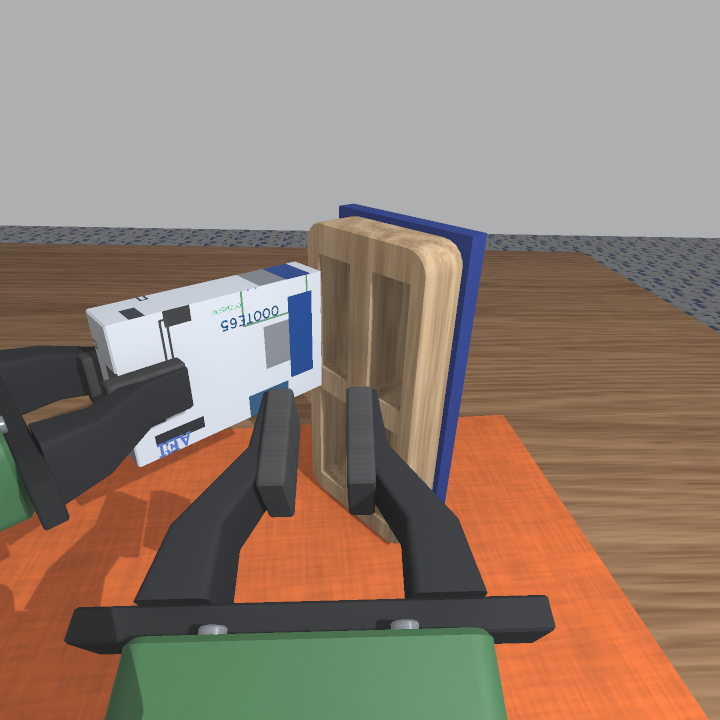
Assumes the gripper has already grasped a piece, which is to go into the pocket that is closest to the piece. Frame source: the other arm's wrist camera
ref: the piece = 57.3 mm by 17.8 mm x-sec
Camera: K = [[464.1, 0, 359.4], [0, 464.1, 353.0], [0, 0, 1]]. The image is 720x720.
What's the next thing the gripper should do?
It's lined up and straight, so push it straight in.
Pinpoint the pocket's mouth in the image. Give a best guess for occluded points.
[333, 319]
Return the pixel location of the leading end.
[309, 325]
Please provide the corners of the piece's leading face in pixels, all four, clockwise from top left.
[297, 262], [320, 271], [321, 382], [300, 370]
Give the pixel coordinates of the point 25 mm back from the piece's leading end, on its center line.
[264, 340]
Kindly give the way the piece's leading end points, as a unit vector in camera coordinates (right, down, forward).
[0.72, -0.31, 0.63]
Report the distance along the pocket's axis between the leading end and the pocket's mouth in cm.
1.48 cm
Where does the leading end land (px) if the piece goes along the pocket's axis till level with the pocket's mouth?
[333, 316]
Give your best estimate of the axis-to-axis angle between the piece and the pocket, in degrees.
0
